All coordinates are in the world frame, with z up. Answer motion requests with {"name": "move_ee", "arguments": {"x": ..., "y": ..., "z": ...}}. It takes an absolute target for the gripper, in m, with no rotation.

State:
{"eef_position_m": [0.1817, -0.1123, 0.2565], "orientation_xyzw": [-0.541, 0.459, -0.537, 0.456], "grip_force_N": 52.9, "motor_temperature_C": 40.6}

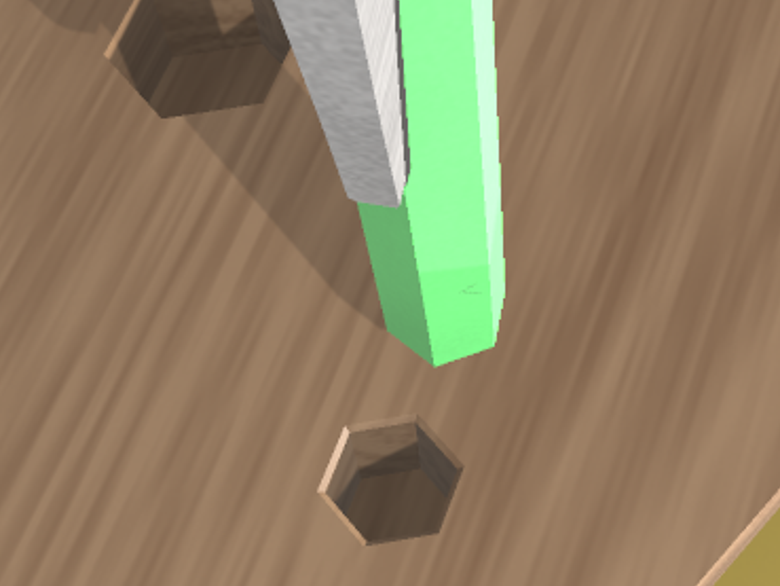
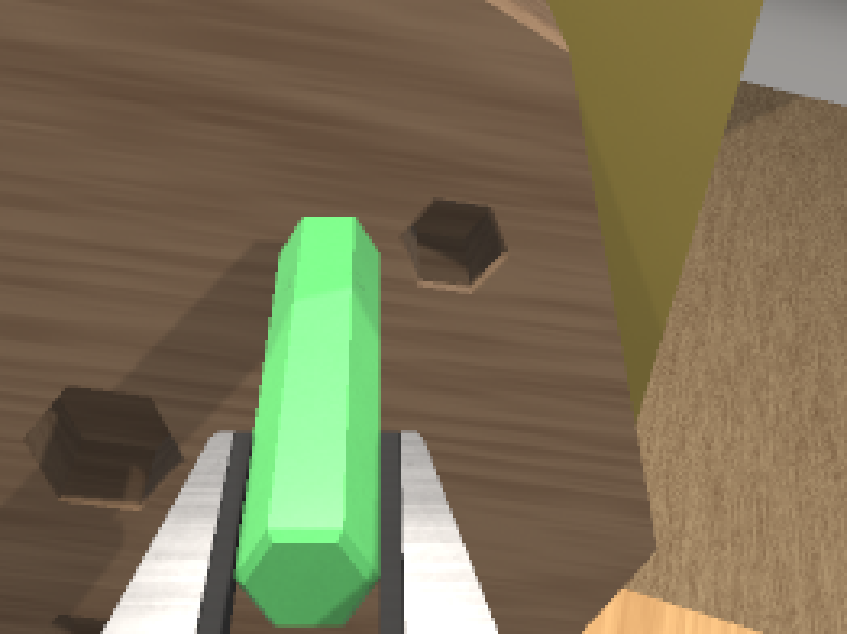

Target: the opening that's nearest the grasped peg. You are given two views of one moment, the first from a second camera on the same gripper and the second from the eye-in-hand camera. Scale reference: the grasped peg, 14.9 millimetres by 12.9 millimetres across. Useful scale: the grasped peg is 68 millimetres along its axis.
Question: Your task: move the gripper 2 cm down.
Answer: {"name": "move_ee", "arguments": {"x": 0.1817, "y": -0.1123, "z": 0.2365}}
